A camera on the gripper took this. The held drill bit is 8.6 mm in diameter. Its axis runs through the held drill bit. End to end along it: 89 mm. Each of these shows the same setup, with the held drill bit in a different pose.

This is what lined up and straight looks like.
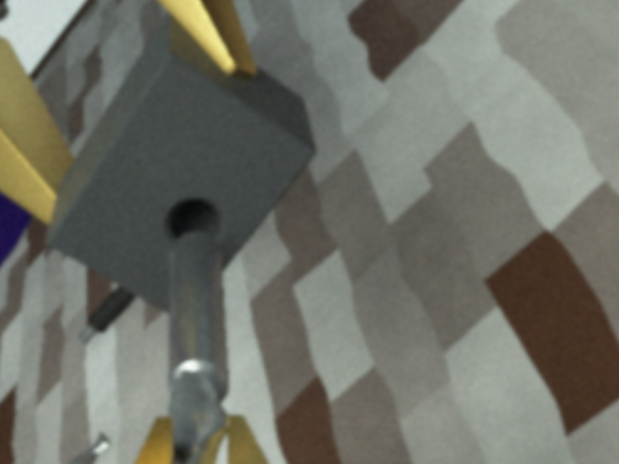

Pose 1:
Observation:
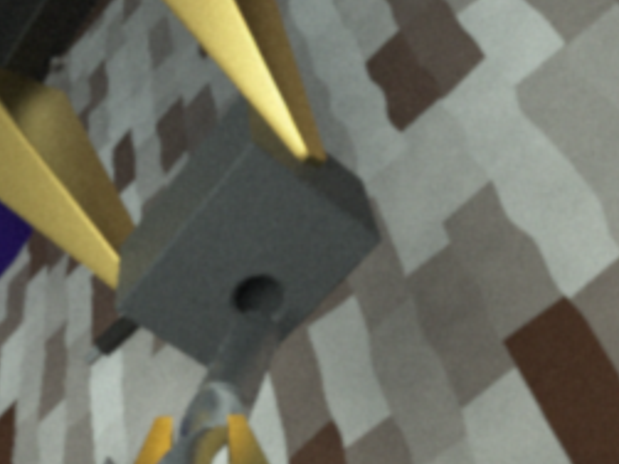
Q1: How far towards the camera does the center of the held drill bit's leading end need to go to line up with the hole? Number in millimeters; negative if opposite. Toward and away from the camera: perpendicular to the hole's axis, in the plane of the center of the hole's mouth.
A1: -0.9
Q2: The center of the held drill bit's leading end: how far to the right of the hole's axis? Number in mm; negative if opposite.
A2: -1.4
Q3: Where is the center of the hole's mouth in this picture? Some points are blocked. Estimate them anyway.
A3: (259, 301)
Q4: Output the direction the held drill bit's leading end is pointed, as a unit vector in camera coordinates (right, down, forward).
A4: [0.21, -0.39, 0.90]

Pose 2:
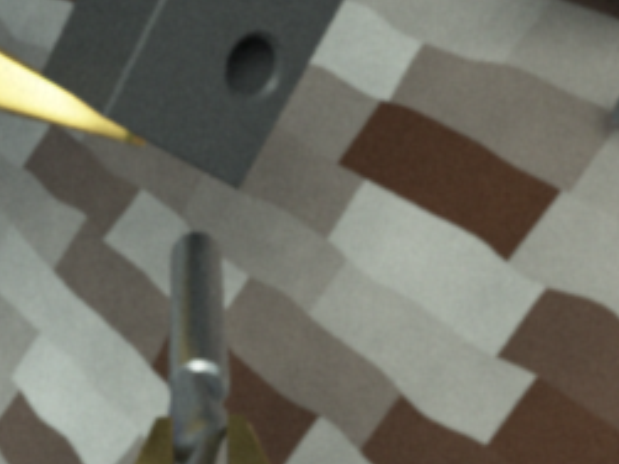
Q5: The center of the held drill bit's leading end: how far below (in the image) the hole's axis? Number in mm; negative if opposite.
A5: 29.8
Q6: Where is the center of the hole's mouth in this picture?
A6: (254, 67)
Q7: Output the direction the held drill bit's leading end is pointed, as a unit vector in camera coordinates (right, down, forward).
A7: [0.01, -0.63, 0.77]

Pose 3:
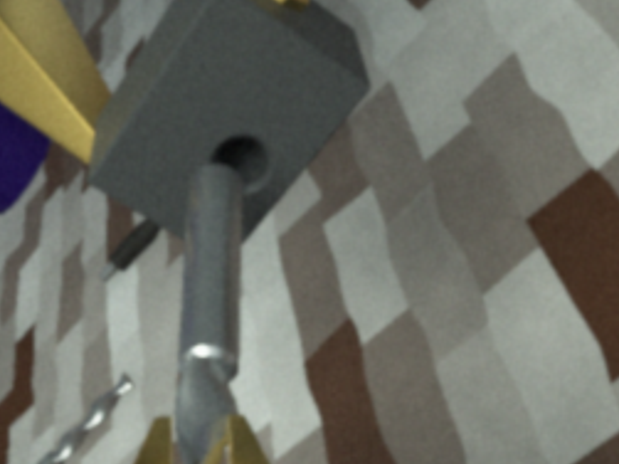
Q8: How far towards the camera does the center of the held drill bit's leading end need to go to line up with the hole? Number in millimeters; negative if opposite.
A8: -3.1
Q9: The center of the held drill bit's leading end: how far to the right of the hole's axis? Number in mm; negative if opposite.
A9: -4.5
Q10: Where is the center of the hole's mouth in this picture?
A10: (241, 165)
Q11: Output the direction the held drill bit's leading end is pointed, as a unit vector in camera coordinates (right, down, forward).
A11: [0.06, -0.81, 0.59]

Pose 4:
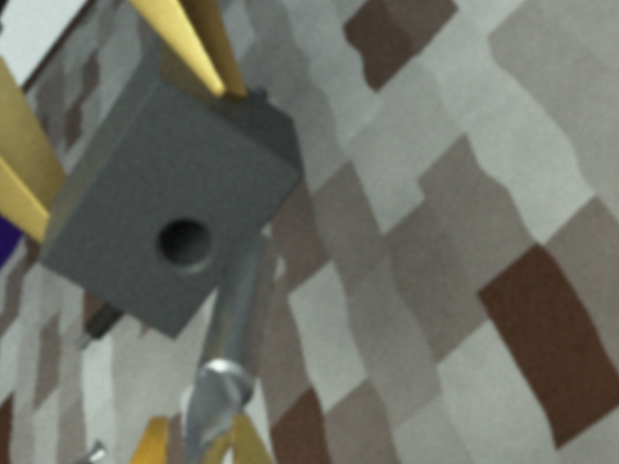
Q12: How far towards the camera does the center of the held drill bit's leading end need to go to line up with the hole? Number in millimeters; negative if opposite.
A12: -3.0
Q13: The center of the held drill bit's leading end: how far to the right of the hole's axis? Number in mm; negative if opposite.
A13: 11.6
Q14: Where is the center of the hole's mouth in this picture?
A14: (185, 246)
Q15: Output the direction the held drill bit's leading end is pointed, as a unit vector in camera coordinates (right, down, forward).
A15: [0.17, -0.63, 0.76]

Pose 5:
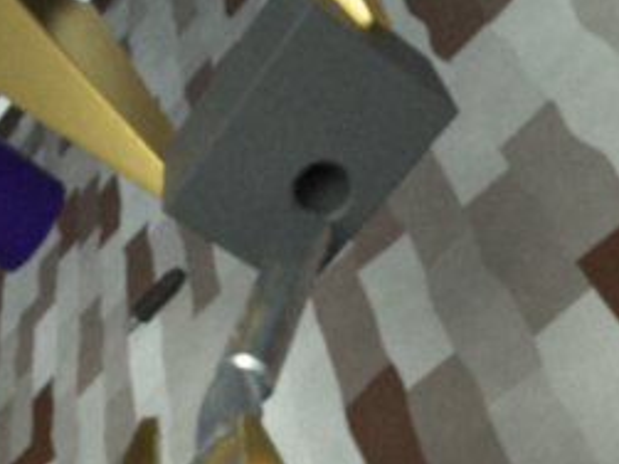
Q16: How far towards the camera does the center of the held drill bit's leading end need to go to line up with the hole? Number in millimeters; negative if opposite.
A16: 3.0
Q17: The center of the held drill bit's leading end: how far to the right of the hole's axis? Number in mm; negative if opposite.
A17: -4.1
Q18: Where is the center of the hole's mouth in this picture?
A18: (323, 192)
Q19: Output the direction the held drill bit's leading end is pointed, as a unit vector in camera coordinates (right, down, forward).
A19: [0.31, -0.68, 0.67]

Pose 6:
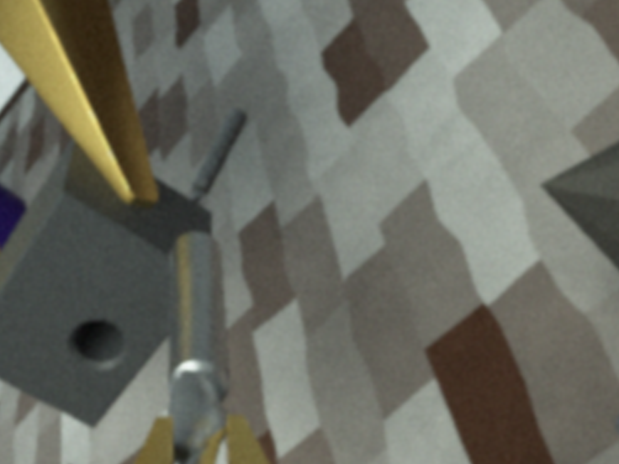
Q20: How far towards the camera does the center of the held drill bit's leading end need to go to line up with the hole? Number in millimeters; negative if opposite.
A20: -21.0
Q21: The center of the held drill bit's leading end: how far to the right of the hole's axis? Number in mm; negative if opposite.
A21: 15.5
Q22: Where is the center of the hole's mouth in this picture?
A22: (98, 344)
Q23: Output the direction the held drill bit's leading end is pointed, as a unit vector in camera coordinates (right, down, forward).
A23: [0.01, -0.63, 0.77]

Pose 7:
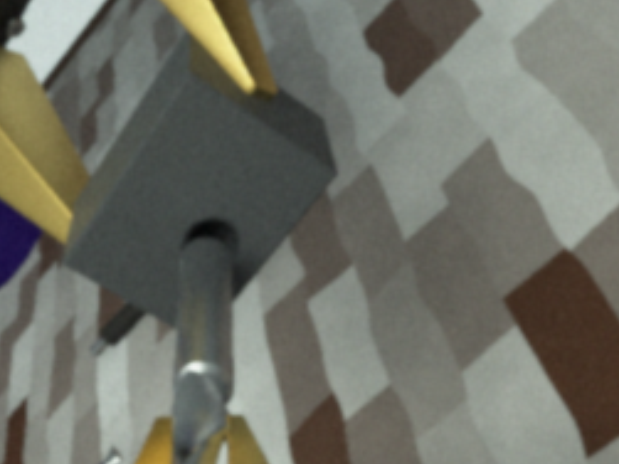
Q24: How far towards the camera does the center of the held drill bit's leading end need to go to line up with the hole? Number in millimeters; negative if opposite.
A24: -0.6
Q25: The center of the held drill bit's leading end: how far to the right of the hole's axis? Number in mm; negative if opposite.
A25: -1.3
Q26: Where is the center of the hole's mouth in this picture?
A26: (213, 247)
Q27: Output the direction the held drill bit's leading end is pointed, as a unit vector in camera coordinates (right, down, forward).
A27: [0.04, -0.62, 0.79]
